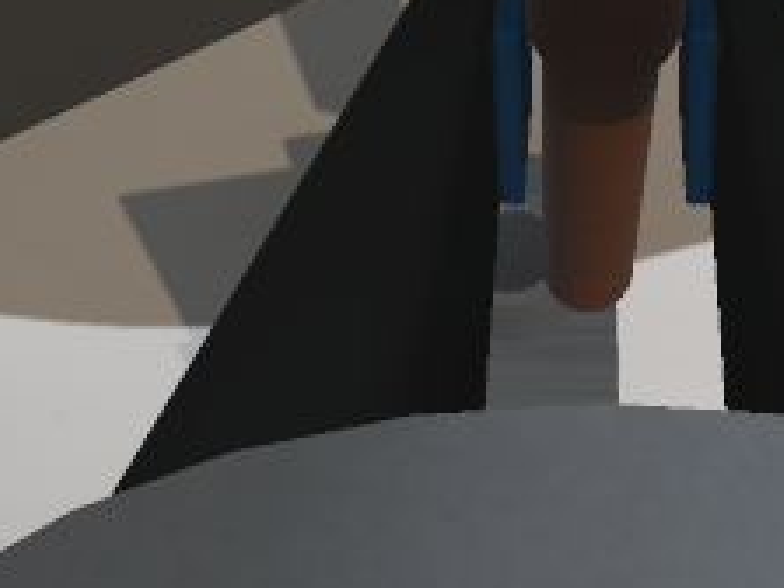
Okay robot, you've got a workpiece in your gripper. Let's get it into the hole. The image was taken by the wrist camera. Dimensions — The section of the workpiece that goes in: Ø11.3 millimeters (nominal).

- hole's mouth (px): [509, 247]
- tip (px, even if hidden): [588, 273]
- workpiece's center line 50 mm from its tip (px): [599, 92]
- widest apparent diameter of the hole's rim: 92 px
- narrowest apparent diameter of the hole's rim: 82 px
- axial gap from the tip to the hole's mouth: 9.2 mm
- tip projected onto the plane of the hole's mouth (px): [588, 304]

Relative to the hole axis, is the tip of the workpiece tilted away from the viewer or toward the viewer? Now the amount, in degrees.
away, 5°

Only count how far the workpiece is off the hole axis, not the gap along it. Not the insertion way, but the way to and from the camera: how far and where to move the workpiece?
9.3 mm farther from the camera

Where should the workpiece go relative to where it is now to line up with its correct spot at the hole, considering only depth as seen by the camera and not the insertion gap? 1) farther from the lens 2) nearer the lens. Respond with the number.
1

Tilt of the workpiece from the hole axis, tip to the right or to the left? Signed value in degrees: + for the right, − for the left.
-1

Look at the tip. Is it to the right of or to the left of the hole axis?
right

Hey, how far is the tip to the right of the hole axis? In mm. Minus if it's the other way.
10.0
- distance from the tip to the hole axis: 13.7 mm
